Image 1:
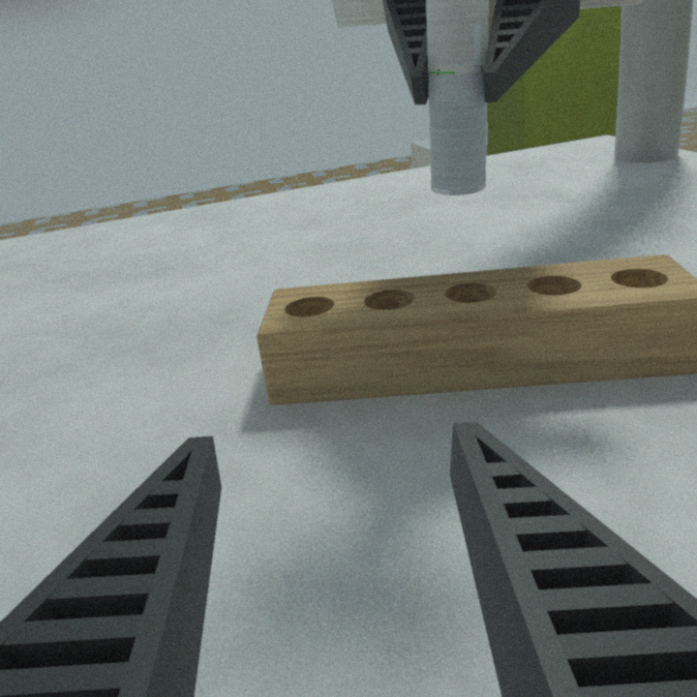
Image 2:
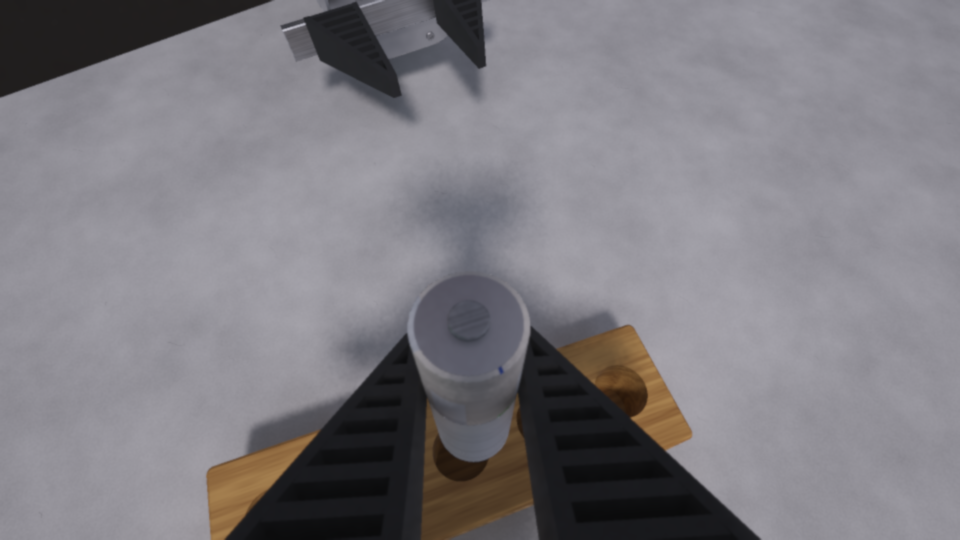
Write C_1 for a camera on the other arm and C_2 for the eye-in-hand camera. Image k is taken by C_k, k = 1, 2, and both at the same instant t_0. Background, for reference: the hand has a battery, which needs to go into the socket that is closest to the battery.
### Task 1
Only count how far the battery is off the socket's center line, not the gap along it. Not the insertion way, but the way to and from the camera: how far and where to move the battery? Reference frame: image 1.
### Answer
1 mm closer to the camera
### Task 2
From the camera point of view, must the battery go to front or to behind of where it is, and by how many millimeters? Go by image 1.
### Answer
To front, 1 mm
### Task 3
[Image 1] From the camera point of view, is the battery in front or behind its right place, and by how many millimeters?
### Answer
Behind, 1 mm
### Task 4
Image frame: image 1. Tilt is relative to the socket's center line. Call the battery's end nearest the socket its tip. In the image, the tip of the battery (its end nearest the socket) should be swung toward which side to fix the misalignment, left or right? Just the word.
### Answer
right
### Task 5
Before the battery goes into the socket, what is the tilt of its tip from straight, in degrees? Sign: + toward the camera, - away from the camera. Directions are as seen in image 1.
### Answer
-2°
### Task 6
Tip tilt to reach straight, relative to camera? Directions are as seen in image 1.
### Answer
2° toward the camera.
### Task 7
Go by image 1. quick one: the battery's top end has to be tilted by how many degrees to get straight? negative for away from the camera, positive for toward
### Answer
-2°
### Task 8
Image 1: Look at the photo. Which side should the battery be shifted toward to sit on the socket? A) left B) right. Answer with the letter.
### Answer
B
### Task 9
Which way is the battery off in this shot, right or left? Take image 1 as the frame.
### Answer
It's off to the left.
